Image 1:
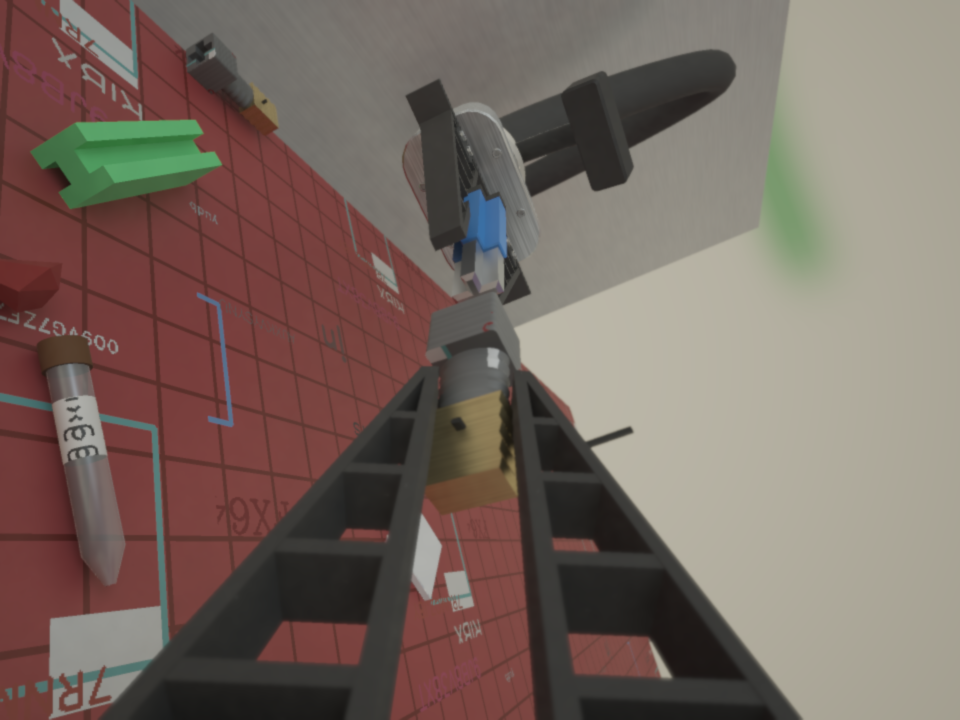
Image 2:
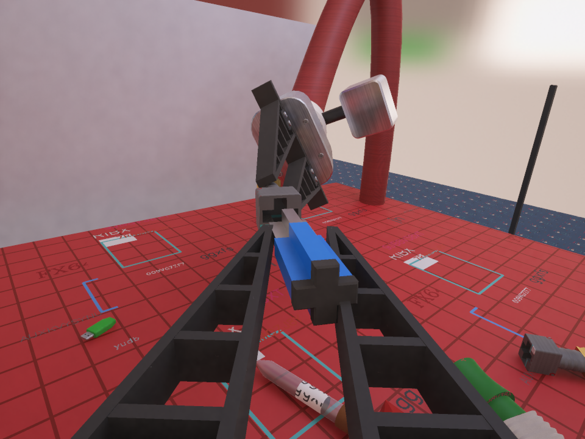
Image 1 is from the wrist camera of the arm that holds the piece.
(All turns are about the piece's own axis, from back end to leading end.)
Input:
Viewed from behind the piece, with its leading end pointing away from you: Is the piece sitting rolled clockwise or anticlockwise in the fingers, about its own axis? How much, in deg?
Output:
anticlockwise, 26°
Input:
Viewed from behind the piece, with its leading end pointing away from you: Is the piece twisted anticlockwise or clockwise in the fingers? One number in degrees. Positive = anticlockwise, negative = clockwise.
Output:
26
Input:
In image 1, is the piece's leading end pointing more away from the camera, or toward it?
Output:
away
